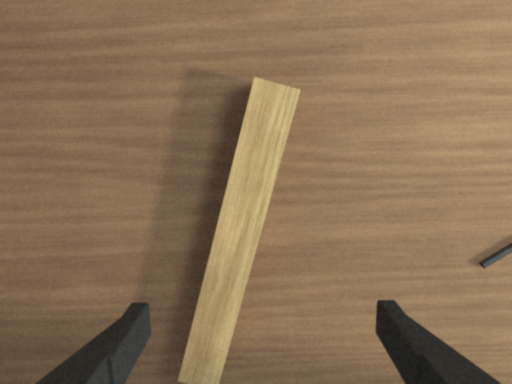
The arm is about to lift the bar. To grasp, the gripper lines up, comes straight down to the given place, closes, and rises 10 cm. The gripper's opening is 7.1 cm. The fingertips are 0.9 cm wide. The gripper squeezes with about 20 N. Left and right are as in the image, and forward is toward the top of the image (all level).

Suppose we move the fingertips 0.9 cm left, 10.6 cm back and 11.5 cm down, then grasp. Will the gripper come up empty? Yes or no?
Yes

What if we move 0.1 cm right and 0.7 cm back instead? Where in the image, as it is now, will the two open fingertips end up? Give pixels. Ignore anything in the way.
(154, 339) and (376, 337)

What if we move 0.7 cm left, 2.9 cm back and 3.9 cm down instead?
(167, 330) and (325, 328)

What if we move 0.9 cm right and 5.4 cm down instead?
(205, 255) and (354, 253)

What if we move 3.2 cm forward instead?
(144, 220) and (382, 217)

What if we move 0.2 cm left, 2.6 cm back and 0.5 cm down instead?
(154, 379) and (360, 377)

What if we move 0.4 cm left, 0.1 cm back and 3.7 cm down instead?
(169, 272) and (334, 270)
